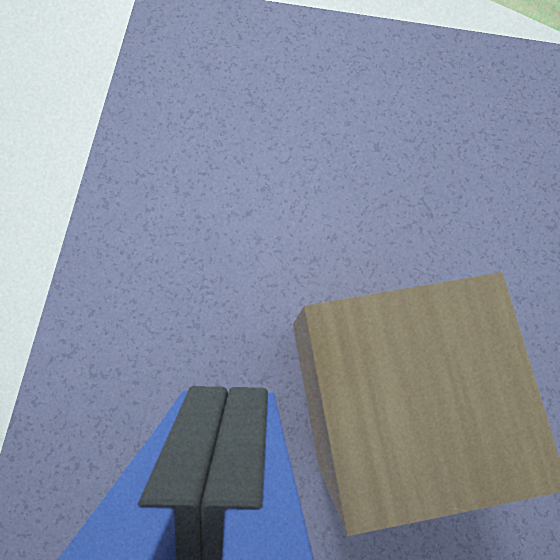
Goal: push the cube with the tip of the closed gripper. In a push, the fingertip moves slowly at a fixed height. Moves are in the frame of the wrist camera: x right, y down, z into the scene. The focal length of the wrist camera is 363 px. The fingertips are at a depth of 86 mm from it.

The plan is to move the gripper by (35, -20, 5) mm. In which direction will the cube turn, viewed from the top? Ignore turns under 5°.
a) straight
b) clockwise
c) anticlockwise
b
